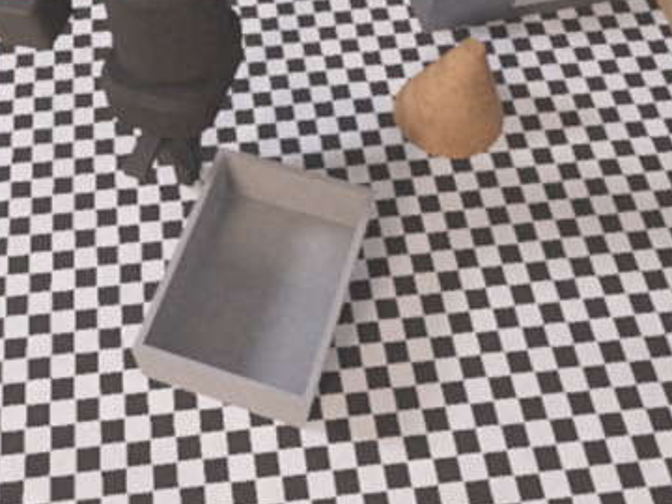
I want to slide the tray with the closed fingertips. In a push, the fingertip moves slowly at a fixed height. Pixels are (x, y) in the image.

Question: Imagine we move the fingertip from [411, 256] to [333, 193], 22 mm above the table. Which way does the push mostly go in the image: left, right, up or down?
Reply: left

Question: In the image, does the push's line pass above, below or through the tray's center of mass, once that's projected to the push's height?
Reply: Above it

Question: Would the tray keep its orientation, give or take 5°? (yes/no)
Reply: no
